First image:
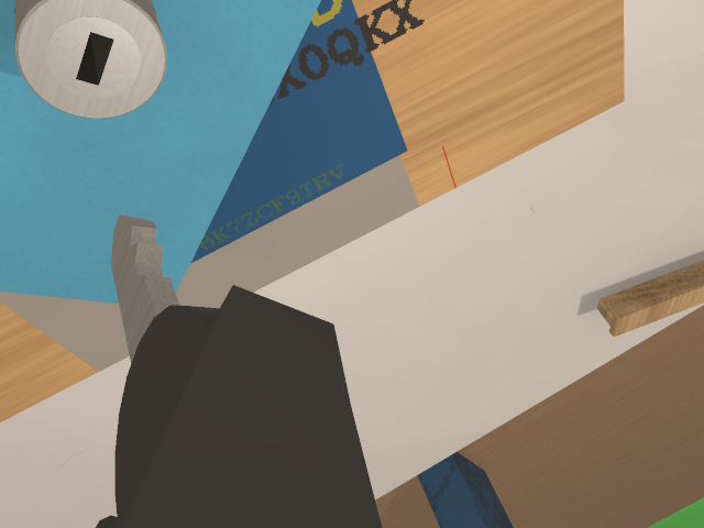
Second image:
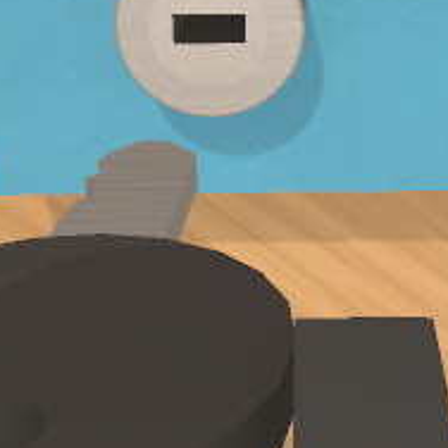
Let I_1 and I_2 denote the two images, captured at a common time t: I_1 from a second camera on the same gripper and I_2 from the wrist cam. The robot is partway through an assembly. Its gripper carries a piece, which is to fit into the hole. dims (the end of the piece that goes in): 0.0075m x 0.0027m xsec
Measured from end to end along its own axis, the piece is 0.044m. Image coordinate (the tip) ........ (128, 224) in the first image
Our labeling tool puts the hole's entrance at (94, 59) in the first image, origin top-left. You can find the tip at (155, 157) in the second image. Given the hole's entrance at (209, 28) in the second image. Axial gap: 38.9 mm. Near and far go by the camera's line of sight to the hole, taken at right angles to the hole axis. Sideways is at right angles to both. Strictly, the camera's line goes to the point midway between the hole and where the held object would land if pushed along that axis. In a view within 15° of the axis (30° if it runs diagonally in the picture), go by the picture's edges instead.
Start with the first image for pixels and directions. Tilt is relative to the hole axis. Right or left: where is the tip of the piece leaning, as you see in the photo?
left
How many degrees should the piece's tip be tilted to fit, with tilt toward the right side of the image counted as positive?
2.3°
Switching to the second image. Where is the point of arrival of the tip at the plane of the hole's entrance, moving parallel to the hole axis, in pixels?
(203, 24)
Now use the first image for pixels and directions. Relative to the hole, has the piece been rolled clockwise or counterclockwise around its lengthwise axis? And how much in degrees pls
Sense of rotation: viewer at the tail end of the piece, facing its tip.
0.0°
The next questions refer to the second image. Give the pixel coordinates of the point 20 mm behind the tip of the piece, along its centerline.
(98, 272)
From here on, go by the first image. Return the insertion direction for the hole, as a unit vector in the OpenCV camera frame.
[-0.33, -0.70, 0.64]
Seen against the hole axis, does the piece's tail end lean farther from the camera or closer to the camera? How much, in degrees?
1.0° closer
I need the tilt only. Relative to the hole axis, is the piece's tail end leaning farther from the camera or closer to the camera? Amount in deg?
1.0° closer
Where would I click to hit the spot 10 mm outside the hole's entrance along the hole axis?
(100, 94)
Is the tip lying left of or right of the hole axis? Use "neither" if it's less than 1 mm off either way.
neither
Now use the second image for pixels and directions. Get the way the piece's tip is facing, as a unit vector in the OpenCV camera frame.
[0.03, -0.27, 0.96]
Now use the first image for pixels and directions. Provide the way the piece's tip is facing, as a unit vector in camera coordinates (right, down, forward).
[-0.37, -0.68, 0.64]
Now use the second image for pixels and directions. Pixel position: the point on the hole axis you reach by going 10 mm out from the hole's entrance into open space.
(200, 55)
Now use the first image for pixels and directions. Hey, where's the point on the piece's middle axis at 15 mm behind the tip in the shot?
(151, 318)
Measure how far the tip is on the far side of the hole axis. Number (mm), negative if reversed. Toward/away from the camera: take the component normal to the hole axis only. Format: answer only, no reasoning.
0
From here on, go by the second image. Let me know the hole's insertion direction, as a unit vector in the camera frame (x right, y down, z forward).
[-0.01, -0.30, 0.95]
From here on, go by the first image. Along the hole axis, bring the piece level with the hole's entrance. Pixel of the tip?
(99, 56)
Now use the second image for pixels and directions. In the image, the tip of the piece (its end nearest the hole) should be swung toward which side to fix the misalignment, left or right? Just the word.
left
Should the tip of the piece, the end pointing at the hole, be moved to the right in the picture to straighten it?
No
